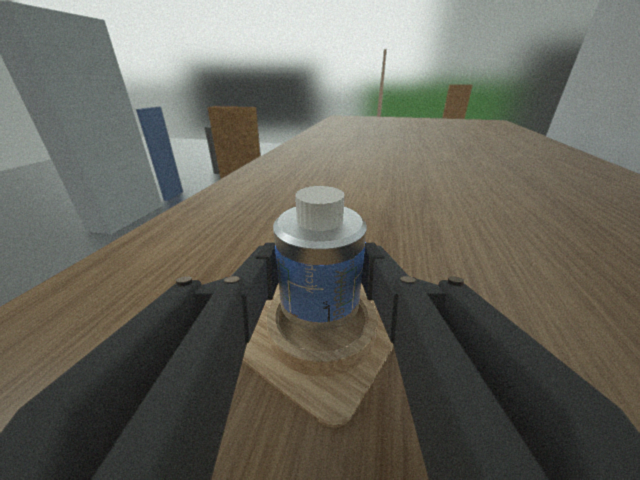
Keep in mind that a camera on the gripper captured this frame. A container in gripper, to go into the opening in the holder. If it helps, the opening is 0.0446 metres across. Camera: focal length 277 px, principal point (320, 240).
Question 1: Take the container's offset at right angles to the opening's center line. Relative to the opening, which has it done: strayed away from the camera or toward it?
away
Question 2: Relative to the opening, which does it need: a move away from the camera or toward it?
toward
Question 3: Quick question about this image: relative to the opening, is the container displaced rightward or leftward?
It's displaced leftward.
